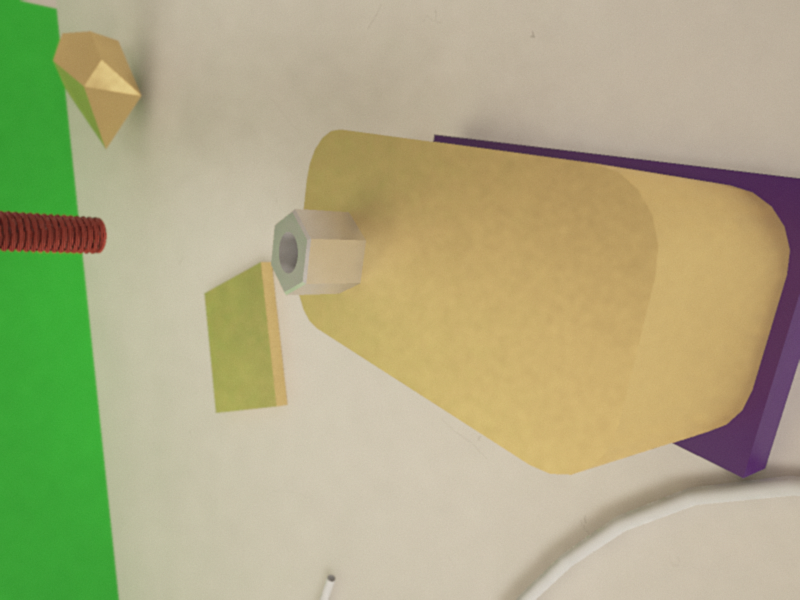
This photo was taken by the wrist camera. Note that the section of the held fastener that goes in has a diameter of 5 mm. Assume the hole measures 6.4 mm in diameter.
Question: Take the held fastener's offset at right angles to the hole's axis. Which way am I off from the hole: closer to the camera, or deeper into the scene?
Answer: Deeper into the scene.
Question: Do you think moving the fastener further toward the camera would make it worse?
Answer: No
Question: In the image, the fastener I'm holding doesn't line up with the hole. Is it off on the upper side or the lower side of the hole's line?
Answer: upper
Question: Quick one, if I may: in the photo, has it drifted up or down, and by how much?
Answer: Up, 1.9 mm
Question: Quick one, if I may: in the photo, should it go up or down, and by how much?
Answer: Down, 1.9 mm
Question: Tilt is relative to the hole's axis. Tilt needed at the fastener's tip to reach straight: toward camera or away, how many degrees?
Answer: Toward, 13°
